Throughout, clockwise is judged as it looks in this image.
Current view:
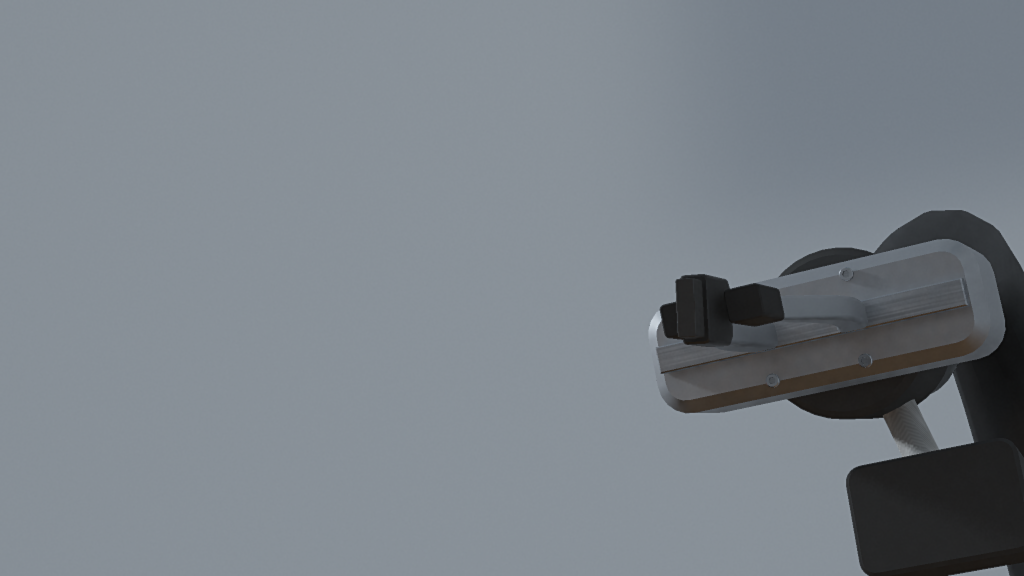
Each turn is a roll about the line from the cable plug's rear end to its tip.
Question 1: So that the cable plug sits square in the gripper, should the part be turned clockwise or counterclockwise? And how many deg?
9 degrees counterclockwise
